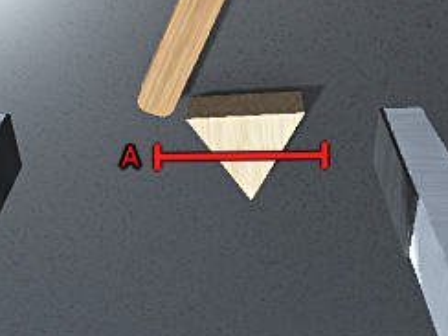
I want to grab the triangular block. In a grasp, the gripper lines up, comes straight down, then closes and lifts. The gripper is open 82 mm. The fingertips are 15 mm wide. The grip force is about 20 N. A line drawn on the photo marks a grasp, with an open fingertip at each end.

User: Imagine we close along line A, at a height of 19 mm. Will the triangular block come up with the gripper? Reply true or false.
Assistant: false
